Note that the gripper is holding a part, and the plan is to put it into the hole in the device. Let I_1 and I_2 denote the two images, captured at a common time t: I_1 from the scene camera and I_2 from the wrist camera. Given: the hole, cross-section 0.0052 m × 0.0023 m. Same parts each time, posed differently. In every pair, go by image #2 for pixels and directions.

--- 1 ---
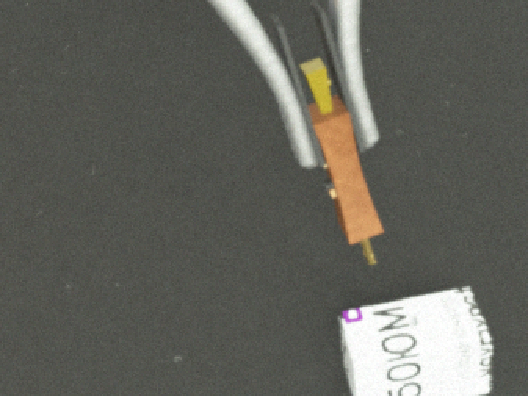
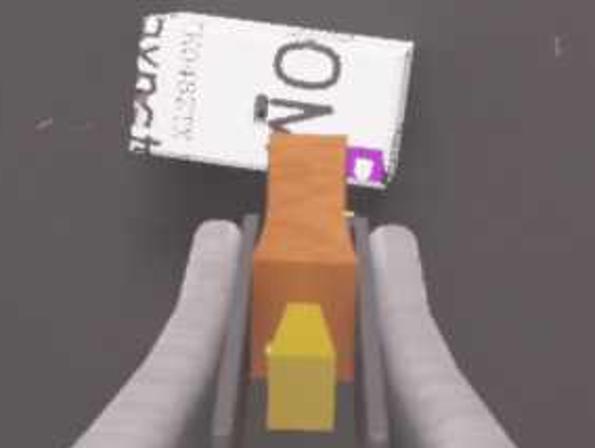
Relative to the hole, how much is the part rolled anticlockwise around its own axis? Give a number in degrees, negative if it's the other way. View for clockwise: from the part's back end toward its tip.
5
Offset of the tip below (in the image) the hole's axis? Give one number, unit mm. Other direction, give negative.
2.3
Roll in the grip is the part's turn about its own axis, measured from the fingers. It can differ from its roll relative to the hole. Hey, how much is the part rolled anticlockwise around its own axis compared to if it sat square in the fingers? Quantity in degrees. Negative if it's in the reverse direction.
0
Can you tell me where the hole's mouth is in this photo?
(260, 110)
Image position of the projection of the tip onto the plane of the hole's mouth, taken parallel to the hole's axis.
(331, 126)

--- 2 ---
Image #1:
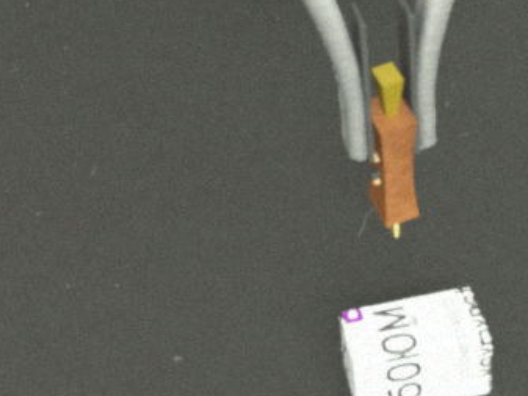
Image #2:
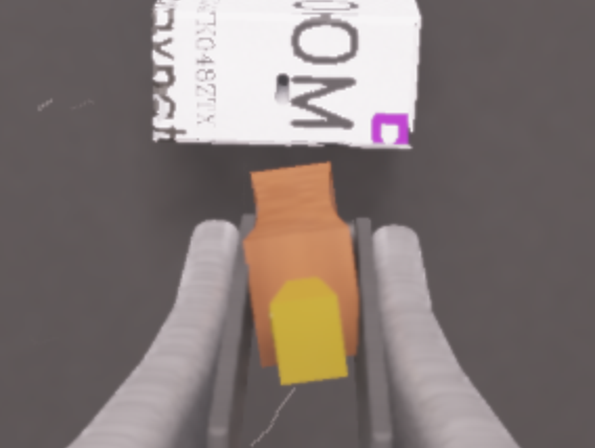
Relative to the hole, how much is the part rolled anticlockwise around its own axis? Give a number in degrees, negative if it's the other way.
9
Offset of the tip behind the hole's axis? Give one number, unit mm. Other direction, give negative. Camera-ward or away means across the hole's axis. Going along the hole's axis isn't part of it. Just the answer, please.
5.9
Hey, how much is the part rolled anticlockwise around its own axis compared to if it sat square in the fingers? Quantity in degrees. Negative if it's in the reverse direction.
9
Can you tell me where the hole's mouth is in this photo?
(282, 89)
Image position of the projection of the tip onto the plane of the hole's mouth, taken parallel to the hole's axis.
(299, 128)

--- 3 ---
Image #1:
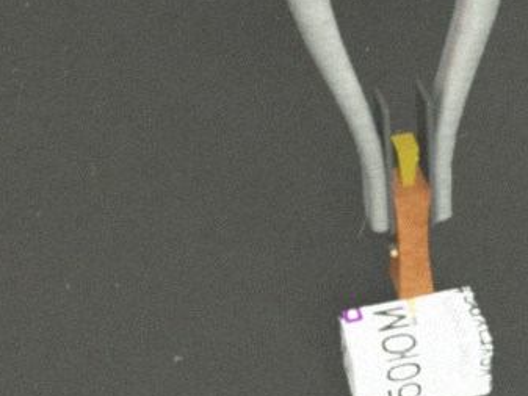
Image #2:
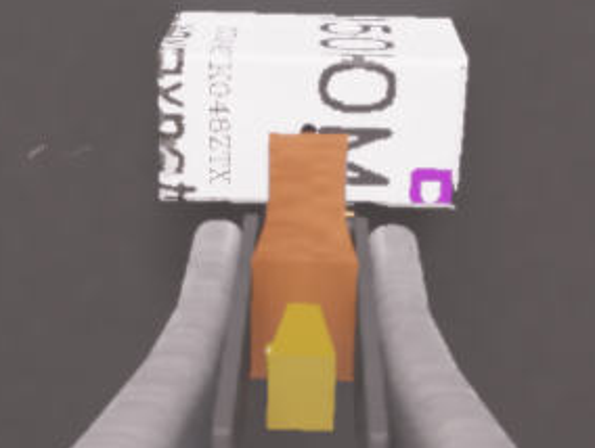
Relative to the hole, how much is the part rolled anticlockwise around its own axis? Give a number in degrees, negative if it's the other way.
0
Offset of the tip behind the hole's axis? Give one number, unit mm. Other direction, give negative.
0.0
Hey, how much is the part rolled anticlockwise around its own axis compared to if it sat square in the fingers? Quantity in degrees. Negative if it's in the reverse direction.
0
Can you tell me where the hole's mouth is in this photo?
(308, 141)
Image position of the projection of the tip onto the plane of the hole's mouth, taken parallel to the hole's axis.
(308, 141)
